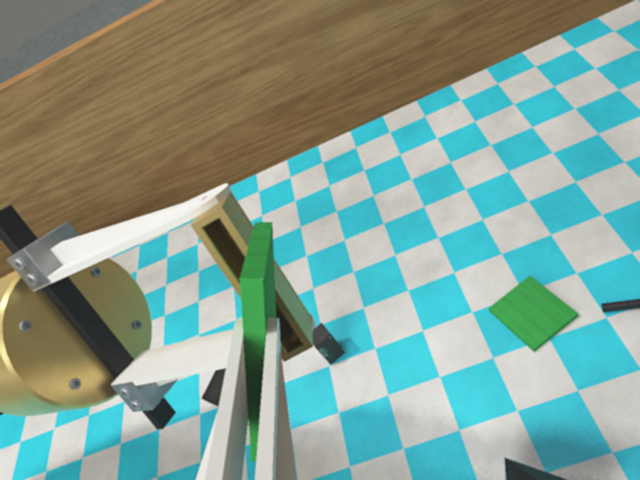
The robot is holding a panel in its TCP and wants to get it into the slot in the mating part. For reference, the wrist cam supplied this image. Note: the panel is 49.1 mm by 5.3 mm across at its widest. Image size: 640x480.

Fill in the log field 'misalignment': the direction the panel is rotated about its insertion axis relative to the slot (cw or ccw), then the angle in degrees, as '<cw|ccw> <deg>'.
cw 29

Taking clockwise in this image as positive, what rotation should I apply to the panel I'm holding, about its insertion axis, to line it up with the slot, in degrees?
-29°

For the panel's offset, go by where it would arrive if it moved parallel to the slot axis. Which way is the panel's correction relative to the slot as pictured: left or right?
Left

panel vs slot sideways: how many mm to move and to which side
4 mm, left

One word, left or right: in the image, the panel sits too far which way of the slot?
right

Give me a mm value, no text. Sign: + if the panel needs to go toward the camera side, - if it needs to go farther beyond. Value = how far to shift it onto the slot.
2

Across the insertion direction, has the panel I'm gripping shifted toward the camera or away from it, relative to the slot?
It has shifted away from the camera.
